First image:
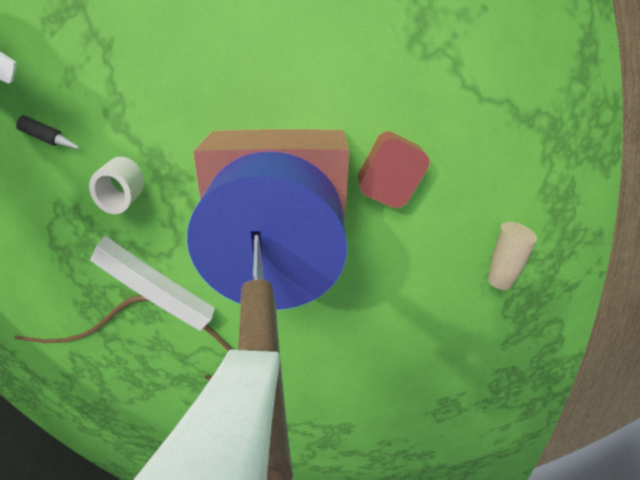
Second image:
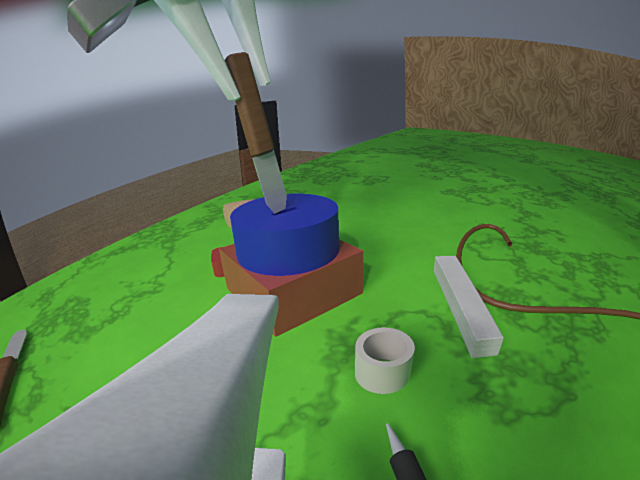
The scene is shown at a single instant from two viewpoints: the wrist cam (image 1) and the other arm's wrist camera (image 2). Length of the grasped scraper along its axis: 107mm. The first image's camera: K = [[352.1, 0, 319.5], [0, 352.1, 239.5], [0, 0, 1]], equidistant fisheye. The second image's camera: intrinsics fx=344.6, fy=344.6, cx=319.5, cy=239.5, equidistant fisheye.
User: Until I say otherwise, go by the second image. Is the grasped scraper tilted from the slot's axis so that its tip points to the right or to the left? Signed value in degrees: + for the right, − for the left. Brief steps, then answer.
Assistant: Tip at [280, 210]
50 mm back along its center line: [259, 138]
If it were straight, that would be at [273, 136]
The difference has a component of 14.7 px to the left
At about 1.58 px/mm, that's 14.7 / 1.58 = 9.3 mm
Its rear end leans asin(9.3 / 50) = 11° that way, so its tip points to the right
Answer: +11
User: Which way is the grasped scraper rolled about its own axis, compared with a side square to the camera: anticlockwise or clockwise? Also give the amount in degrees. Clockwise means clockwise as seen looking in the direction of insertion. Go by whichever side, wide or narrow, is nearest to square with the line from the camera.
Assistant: Anticlockwise, 31 degrees
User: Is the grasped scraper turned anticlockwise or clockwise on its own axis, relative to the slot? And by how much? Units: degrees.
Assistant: Anticlockwise, 5 degrees
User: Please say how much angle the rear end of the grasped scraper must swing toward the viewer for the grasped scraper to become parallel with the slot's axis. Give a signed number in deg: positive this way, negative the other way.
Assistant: +3
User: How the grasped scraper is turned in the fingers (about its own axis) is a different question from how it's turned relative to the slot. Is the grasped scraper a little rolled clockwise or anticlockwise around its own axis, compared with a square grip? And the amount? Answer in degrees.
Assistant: Anticlockwise, 7 degrees
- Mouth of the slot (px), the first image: [257, 249]
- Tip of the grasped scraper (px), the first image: [259, 244]
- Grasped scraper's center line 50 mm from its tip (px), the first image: [259, 313]
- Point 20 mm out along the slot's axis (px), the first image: [250, 277]
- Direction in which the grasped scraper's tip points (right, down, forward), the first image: [-0.15, -0.43, 0.89]
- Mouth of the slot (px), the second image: [285, 211]
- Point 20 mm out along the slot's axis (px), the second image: [282, 182]
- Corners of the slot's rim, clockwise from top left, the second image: [270, 214], [295, 206], [299, 208], [274, 215]
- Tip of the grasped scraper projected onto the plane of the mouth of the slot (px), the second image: [280, 211]
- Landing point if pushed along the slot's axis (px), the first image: [259, 243]
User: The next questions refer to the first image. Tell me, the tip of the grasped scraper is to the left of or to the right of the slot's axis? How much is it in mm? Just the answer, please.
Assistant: Right, 0.4 mm
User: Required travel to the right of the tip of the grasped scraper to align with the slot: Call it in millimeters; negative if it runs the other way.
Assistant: -0.4
